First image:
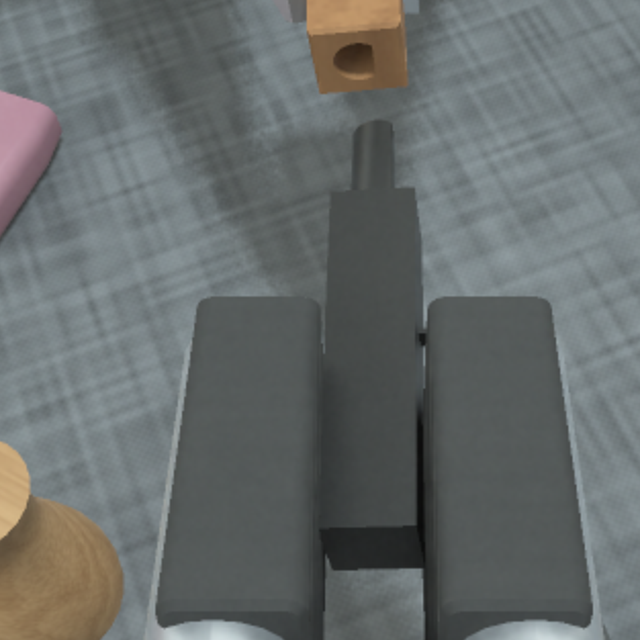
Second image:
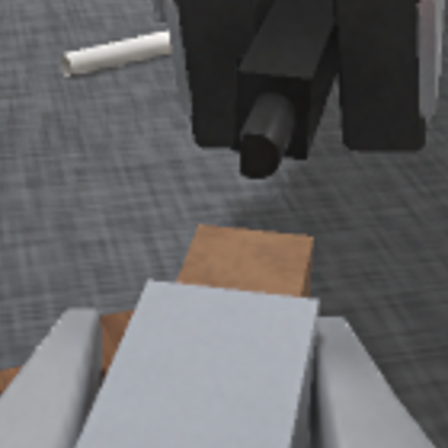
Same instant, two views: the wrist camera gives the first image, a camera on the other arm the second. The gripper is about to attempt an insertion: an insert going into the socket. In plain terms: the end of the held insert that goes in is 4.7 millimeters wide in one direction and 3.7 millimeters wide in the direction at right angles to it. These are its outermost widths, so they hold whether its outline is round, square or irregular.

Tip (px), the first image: [379, 136]
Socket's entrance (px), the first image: [358, 61]
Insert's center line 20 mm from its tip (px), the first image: [376, 328]
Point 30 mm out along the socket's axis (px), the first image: [363, 321]
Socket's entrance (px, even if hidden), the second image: [254, 278]
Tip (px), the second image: [254, 156]
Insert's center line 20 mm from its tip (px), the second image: [290, 74]
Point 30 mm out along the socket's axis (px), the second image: [297, 128]
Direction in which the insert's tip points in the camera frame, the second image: [-0.21, 0.39, -0.90]
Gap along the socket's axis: 13.4 mm
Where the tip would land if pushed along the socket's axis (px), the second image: [229, 227]
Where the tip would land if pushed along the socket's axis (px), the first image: [375, 27]

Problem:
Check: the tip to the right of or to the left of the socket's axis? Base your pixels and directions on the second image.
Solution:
Left

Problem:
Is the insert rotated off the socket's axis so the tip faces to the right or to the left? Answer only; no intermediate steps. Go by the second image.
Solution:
Left

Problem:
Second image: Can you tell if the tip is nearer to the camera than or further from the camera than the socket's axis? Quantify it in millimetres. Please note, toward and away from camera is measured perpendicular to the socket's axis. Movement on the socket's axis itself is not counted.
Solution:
3.7 mm nearer

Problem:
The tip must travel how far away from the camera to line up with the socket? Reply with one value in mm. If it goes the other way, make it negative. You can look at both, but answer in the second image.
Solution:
3.7
